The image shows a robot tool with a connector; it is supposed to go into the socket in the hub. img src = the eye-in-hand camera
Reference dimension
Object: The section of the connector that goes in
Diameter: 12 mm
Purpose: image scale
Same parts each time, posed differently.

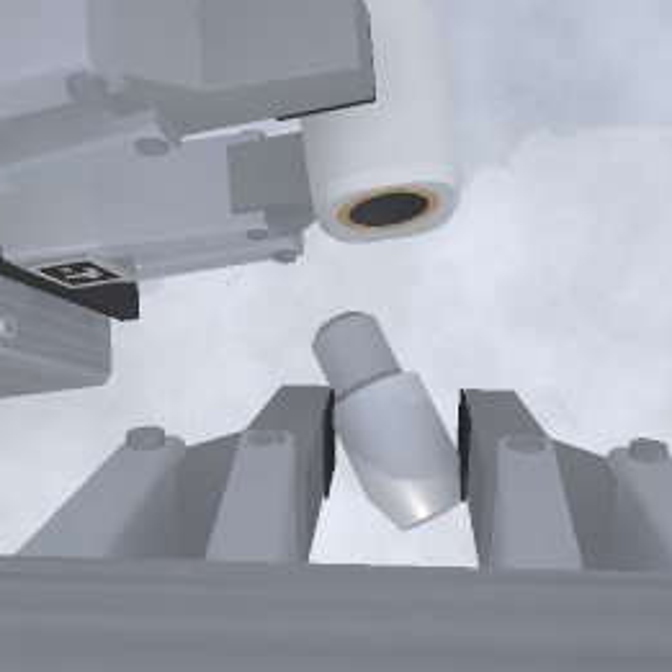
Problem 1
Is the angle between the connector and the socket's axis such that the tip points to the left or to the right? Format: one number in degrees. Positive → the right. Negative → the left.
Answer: -16.6
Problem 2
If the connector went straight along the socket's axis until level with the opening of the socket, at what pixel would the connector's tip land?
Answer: [327, 245]
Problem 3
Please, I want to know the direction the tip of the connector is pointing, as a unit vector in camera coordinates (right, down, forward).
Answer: [-0.43, -0.88, 0.20]

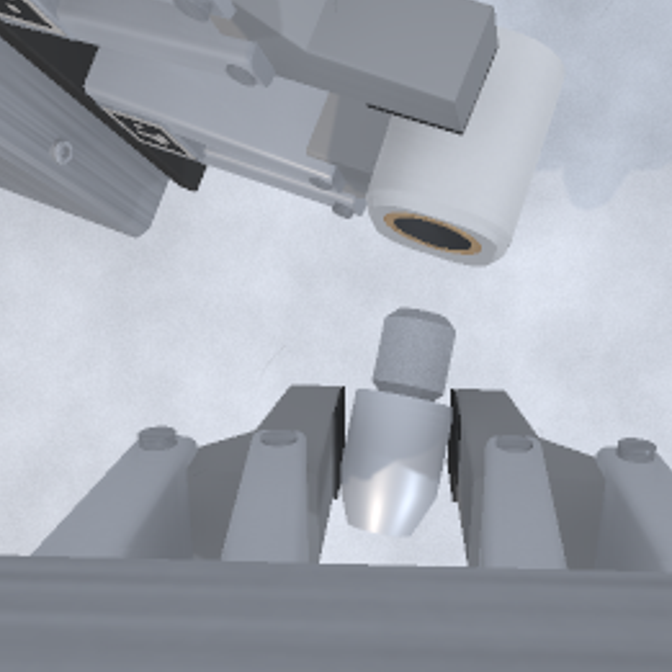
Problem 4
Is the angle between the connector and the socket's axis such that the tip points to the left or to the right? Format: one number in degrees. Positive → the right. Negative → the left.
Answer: -6.5
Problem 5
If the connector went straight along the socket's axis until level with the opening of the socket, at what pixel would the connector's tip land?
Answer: [444, 248]
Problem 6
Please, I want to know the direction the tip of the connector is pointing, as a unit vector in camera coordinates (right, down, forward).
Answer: [0.20, -0.98, 0.00]
